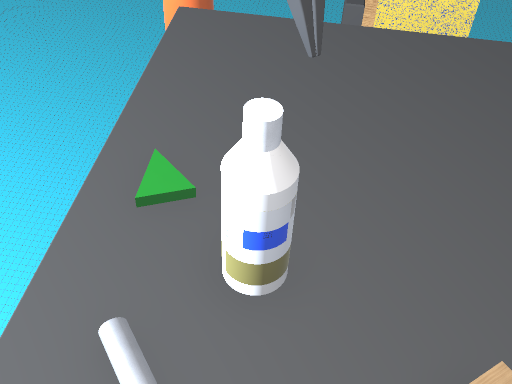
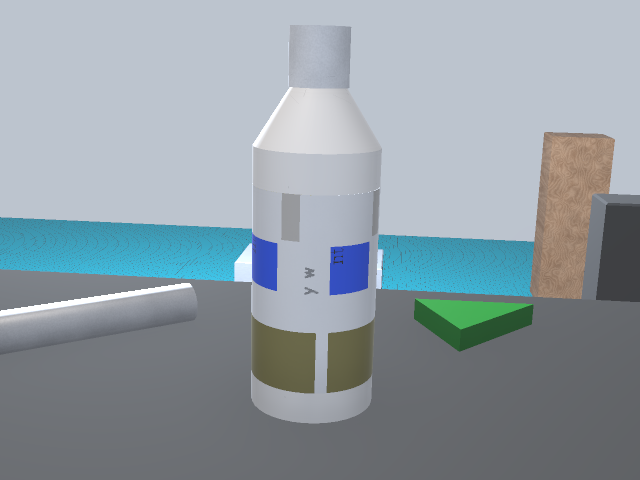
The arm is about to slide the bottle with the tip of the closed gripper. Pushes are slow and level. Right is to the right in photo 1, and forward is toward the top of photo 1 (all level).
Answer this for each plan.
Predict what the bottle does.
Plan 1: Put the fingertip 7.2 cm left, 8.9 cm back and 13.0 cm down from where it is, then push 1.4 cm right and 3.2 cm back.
It slides along, and stays upright.
